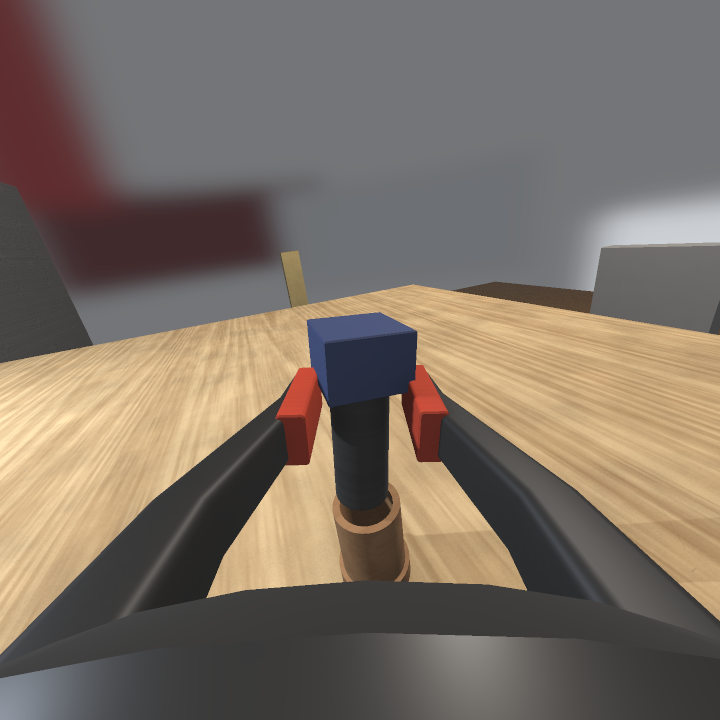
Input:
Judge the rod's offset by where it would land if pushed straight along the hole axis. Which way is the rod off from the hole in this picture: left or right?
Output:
left

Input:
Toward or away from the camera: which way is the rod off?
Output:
Away from the camera

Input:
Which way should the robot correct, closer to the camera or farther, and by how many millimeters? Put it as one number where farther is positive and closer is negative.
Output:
-2 mm

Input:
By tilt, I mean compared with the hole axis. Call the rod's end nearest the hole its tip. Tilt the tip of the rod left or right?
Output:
Right

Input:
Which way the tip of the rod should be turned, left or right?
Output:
It should be turned to the right.

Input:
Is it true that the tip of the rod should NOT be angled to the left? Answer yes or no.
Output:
yes
